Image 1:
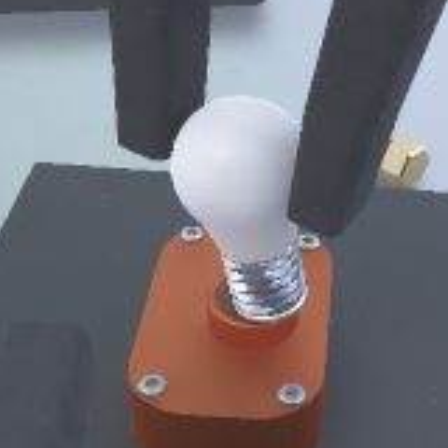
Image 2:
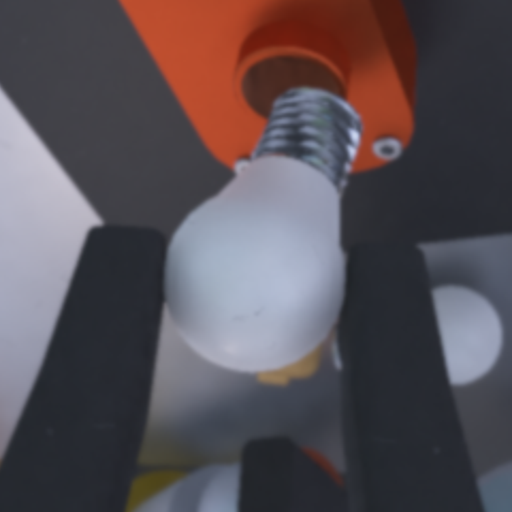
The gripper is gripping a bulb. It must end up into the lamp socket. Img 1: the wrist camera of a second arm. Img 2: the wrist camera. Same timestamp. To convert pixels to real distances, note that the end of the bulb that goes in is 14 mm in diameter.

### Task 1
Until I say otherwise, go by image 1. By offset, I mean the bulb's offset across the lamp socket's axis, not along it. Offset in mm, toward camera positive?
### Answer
4.1 mm
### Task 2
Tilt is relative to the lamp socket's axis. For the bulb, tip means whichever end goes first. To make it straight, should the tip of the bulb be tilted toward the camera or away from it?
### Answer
The tip should be tilted 2.3° away from the camera.
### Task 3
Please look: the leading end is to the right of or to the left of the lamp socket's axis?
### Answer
Right
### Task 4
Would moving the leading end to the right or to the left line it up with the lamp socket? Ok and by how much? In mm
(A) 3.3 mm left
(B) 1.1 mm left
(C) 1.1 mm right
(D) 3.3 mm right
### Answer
A
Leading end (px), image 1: [270, 299]
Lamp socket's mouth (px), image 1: [253, 295]
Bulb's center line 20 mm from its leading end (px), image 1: [251, 210]
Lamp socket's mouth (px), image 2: [289, 92]
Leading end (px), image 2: [319, 118]
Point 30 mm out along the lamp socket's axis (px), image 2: [259, 256]
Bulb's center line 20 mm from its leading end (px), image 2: [276, 223]
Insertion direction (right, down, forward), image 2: [0.10, -0.73, 0.67]
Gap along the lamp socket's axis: 2.6 mm
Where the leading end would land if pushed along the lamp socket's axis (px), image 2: [321, 105]
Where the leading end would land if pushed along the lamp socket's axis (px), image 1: [270, 309]
